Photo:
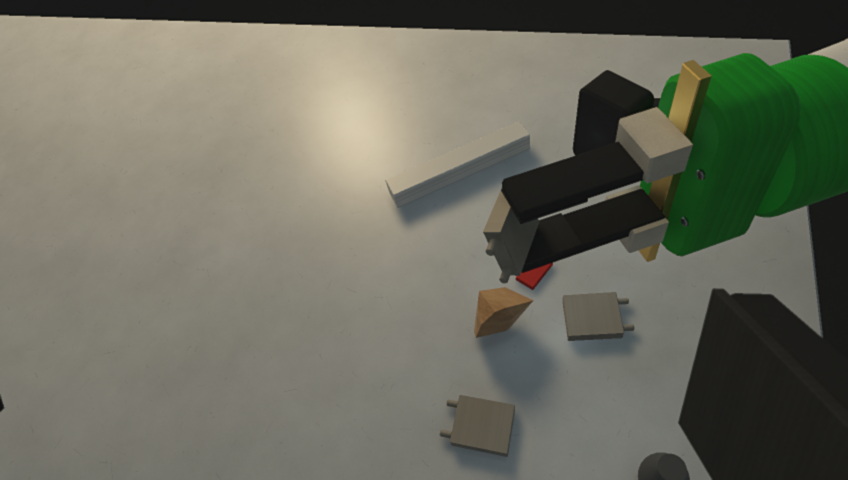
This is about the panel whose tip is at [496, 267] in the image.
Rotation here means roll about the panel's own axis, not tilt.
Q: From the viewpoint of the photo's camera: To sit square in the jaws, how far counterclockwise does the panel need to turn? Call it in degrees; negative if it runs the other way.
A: -17.7

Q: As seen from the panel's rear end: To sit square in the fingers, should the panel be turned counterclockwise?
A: yes

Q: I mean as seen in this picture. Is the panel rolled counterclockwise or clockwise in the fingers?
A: counterclockwise
